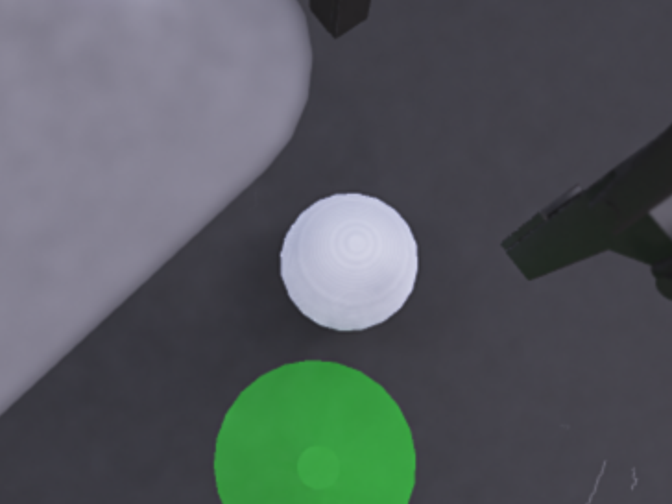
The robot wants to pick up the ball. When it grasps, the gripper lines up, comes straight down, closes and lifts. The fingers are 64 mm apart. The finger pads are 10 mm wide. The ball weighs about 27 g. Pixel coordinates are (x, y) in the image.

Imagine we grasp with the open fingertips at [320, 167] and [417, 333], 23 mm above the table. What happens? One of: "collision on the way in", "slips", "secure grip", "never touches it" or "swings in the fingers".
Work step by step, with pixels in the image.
Way in: clear.
The fingers overlap it by 21 mm from their tips.
Width at the pads: 42 mm
Once gripped, the pads press on it about 15° from head-on.
Weight: about 27 g
Center of mass: [348, 263], 8 mm horizontally from the middle of where it's gripped
The pads can hold that.
Answer: secure grip
